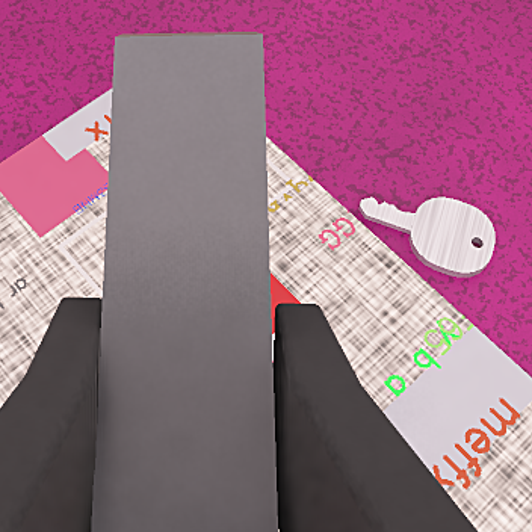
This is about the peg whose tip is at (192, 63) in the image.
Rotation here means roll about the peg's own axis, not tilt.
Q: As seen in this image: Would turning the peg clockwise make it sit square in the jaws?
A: yes
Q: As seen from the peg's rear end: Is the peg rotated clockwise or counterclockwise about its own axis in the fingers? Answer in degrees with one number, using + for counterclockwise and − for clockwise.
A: +4
